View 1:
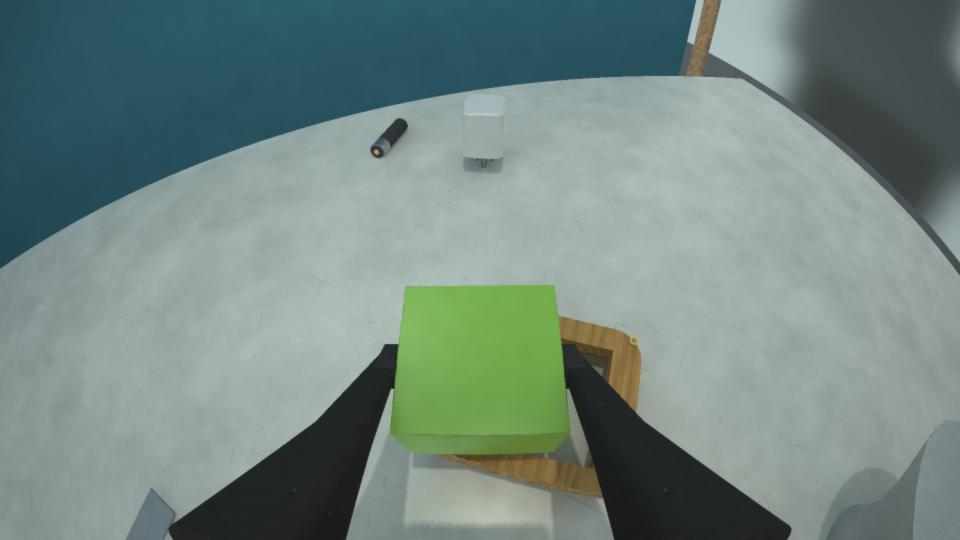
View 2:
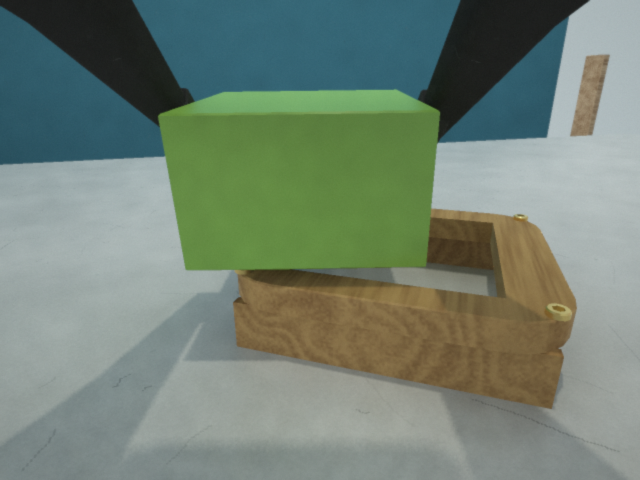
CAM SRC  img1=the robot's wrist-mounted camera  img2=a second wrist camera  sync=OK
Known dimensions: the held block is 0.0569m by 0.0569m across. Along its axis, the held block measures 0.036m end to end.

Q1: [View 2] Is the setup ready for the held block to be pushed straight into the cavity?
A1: No. Tilt the held block's upper end 4° farther from the camera, pivoting on its bottom. Twist it 18° clockwise, as seen from its upper end. Move the held block 26 mm right and 3 mm farther from the camera. Then push it straight in.
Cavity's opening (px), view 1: (541, 390)
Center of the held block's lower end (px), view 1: (481, 388)
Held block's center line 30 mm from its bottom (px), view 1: (480, 360)
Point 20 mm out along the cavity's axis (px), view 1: (548, 371)
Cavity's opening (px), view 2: (396, 241)
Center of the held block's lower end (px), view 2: (310, 225)
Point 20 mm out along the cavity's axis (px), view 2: (401, 176)
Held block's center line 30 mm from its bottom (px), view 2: (306, 121)
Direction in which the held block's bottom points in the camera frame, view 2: [0.01, 0.91, 0.41]
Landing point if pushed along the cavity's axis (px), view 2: (310, 242)
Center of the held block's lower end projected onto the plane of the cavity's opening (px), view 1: (481, 393)
